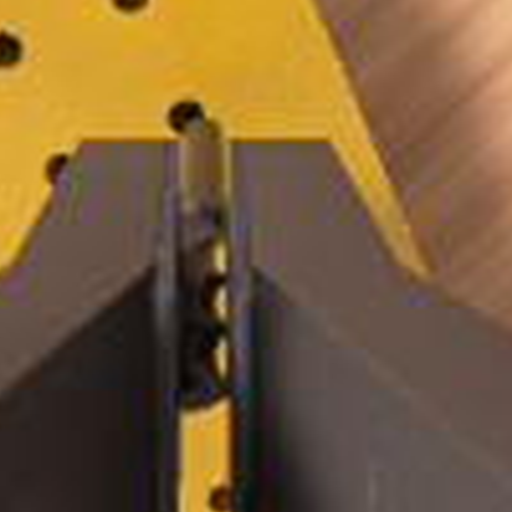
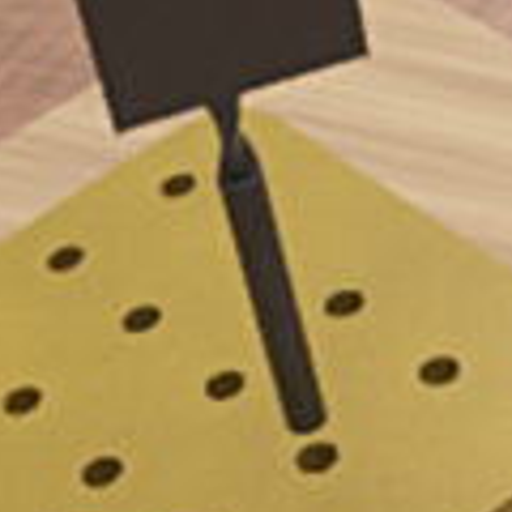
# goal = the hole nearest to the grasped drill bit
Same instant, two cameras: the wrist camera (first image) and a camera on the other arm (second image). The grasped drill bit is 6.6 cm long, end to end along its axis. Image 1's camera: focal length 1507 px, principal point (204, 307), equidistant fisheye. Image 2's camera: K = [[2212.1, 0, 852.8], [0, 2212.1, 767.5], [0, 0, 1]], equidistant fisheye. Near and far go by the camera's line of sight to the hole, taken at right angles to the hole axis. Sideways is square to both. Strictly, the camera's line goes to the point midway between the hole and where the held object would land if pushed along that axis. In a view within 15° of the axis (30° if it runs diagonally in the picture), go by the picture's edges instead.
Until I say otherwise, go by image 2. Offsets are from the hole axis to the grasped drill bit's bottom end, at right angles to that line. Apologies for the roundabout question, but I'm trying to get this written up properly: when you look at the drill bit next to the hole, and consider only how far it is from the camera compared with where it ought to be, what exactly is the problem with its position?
It's too close to the camera
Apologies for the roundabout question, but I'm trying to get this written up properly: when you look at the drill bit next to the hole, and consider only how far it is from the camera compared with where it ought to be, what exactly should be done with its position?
Move it farther from the camera
